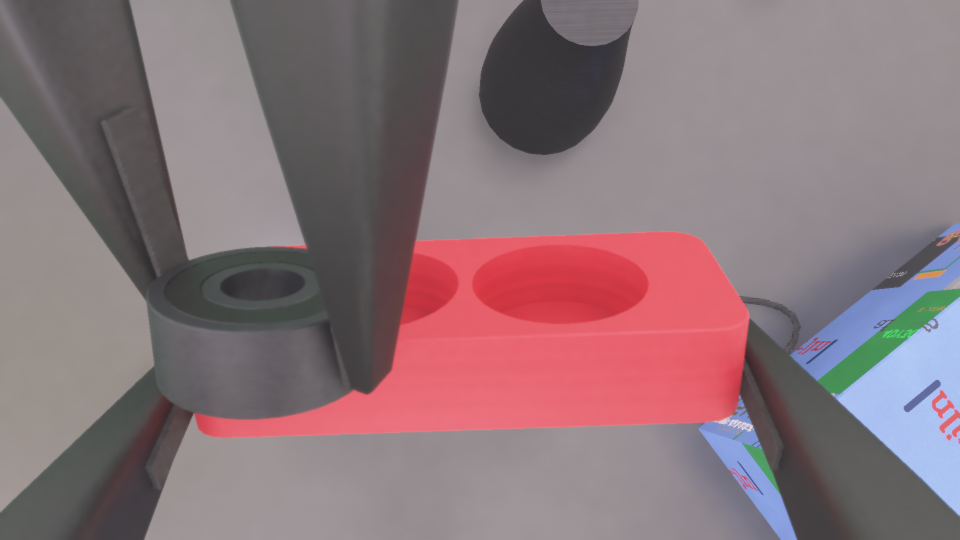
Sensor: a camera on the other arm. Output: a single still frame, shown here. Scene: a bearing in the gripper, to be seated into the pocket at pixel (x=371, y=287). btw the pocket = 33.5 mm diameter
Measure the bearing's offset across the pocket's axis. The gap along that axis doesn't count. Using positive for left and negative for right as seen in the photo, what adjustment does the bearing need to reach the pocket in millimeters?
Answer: -19 mm
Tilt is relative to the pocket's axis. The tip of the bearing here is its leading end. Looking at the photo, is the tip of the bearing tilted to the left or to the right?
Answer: To the left.
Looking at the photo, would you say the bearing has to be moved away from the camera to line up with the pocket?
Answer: Yes
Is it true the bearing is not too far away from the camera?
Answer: Yes
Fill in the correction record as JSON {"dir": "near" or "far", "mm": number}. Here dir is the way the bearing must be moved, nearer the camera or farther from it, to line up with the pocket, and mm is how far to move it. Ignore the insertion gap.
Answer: {"dir": "far", "mm": 25}
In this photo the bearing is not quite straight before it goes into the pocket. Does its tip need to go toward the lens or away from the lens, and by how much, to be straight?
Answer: Away from the lens, 2°
